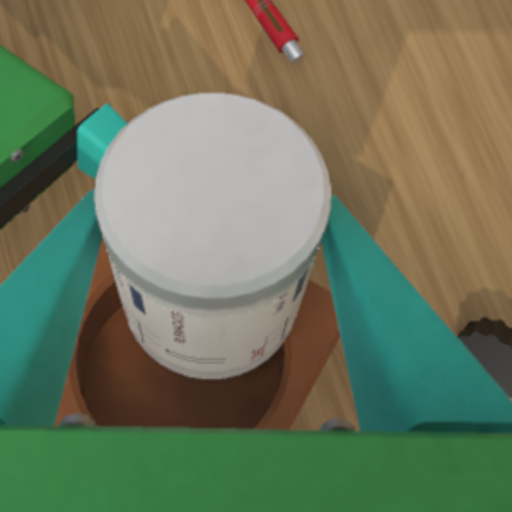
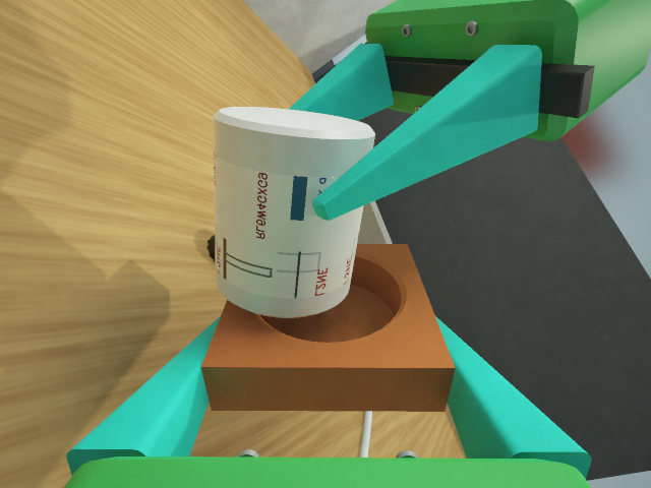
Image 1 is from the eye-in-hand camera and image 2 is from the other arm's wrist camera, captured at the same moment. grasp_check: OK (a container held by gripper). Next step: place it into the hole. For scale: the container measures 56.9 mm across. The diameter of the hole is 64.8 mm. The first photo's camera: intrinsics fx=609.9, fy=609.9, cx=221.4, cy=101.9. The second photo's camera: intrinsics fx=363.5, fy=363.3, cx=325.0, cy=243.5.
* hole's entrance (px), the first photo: (181, 343)
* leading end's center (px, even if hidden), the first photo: (211, 288)
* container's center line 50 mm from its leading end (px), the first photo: (212, 214)
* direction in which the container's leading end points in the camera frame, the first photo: [-0.02, 0.62, 0.78]
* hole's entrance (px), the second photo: (327, 286)
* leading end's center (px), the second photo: (284, 280)
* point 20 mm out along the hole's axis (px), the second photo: (327, 247)
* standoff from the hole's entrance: 4.1 mm
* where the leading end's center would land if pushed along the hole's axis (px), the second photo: (284, 288)
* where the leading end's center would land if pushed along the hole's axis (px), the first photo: (211, 294)
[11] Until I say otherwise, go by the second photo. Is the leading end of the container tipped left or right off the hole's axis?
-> left
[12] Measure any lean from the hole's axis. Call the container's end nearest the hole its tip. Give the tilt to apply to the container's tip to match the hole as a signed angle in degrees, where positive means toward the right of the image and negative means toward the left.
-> +7.0°
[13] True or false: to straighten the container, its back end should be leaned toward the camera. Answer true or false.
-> true
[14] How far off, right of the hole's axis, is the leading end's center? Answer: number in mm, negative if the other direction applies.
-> -19.0
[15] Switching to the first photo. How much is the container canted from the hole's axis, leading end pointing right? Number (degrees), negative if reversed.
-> 0.5
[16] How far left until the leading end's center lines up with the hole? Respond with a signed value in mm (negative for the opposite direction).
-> 9.8
